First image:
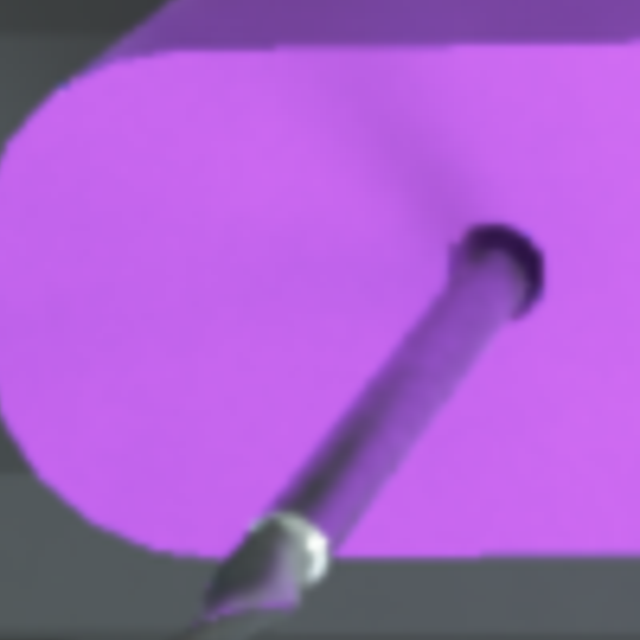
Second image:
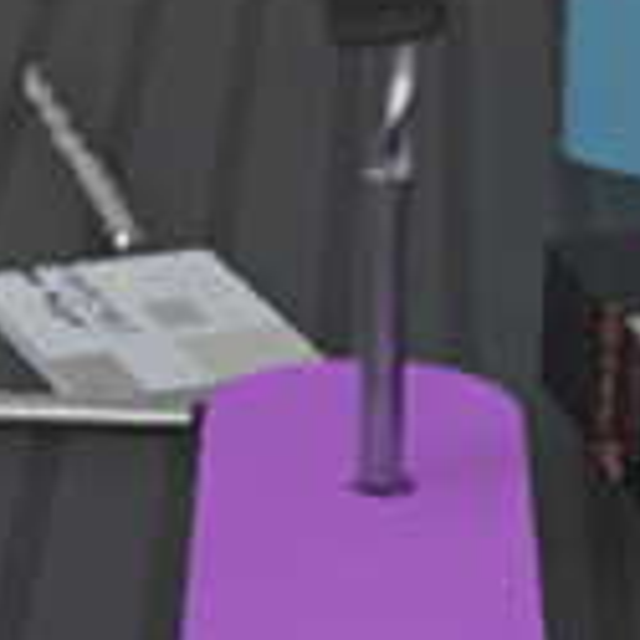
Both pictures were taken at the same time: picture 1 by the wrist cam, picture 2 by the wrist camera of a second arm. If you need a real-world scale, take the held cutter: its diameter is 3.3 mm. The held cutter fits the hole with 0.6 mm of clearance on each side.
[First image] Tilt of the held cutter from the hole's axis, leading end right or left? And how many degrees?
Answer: 0°

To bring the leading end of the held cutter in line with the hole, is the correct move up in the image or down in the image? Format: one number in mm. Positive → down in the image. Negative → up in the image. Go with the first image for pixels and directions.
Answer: -0.3
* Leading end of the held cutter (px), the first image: [493, 280]
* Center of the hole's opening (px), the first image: [495, 272]
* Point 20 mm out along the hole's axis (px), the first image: [332, 481]
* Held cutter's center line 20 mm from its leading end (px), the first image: [331, 490]
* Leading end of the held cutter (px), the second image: [379, 482]
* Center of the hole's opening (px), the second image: [383, 484]
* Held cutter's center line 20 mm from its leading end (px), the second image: [387, 235]
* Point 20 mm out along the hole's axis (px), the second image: [391, 237]
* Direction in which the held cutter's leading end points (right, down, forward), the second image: [-0.04, 0.92, 0.40]
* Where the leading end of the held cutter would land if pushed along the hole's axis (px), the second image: [379, 484]
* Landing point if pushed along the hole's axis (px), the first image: [494, 278]
